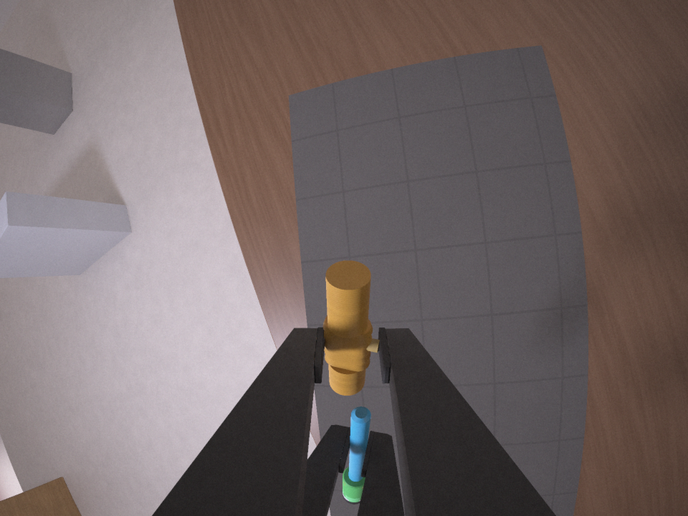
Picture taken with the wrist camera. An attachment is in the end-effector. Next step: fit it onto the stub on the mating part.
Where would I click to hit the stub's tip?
(361, 413)

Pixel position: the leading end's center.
(347, 381)

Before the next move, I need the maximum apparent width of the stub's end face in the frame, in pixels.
12 px

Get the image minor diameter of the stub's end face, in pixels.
10 px

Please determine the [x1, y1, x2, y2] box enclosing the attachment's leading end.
[329, 367, 364, 395]

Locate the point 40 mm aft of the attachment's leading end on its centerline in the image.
(348, 299)

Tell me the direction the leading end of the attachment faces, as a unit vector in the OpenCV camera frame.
[0.00, 0.78, 0.62]

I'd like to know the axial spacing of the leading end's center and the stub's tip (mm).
6.9 mm

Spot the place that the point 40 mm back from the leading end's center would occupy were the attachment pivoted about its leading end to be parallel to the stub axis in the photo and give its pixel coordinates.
(348, 298)

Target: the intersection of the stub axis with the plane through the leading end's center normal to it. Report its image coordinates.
(362, 403)

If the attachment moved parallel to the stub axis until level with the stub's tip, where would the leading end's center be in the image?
(346, 391)

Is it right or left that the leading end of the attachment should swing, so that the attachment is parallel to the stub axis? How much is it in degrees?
0°

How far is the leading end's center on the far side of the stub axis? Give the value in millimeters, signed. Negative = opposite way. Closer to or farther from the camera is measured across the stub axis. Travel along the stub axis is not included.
8.7

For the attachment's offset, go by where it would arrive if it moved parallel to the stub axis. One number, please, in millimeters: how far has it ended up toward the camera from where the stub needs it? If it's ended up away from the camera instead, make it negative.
-8.7 mm
